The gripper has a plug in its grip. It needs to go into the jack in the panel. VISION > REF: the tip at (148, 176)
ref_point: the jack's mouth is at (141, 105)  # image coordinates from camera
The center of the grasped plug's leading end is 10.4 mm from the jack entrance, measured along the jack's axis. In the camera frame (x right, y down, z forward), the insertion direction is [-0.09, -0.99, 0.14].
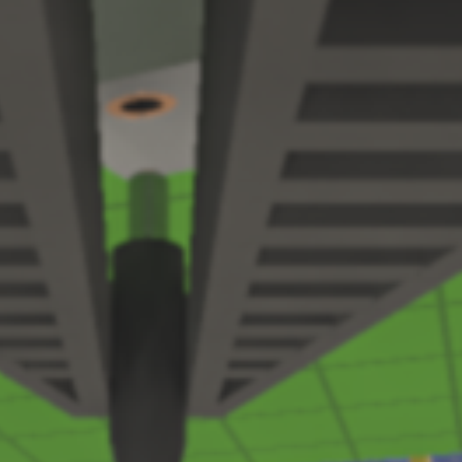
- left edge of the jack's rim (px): (119, 107)
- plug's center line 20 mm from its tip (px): (148, 318)
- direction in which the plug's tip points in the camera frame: [0.00, -0.95, 0.32]
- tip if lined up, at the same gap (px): (148, 180)
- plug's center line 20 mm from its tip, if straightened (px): (162, 325)
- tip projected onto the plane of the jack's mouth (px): (140, 100)
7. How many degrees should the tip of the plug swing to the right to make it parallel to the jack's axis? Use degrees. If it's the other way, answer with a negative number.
-5.0
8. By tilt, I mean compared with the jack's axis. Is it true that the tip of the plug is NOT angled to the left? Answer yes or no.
yes
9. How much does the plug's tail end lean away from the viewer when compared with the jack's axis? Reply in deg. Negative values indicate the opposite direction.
-11.0
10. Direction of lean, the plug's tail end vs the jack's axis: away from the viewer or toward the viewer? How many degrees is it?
11.0° toward
